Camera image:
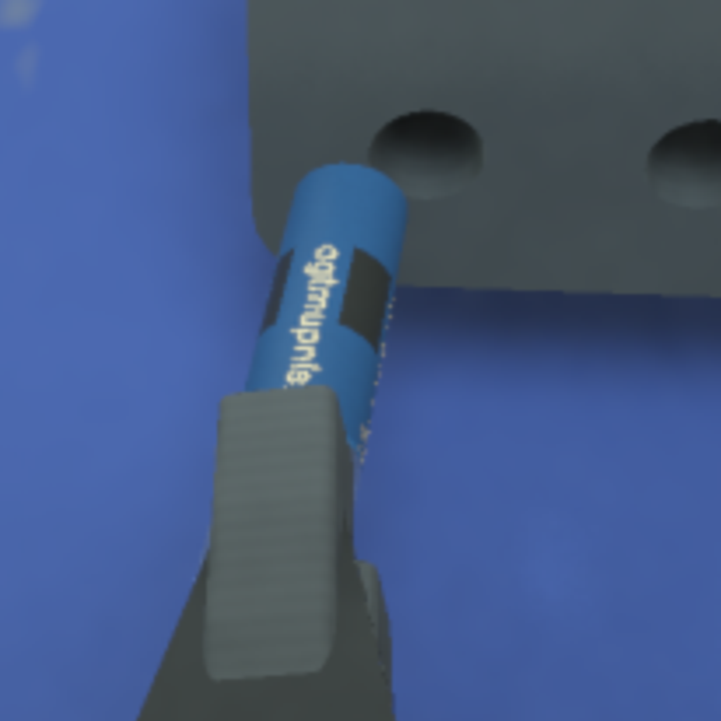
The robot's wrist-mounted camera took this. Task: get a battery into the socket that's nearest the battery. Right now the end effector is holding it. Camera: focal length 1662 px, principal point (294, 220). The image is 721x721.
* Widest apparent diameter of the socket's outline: 116 px
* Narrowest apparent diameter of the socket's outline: 88 px
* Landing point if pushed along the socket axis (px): (353, 144)
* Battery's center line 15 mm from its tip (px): (324, 324)
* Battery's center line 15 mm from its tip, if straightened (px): (347, 323)
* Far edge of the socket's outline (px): (425, 198)
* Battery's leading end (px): (351, 203)
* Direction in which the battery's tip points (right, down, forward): [0.17, -0.69, 0.71]
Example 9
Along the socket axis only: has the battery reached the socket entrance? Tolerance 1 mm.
No
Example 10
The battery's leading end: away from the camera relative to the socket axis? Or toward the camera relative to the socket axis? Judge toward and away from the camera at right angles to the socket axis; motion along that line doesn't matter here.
Toward
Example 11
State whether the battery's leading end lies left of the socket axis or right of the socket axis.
Left
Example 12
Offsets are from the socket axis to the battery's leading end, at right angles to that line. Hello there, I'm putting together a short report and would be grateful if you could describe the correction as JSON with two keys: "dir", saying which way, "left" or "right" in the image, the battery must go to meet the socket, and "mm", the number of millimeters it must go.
{"dir": "right", "mm": 6.9}
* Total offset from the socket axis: 7.0 mm
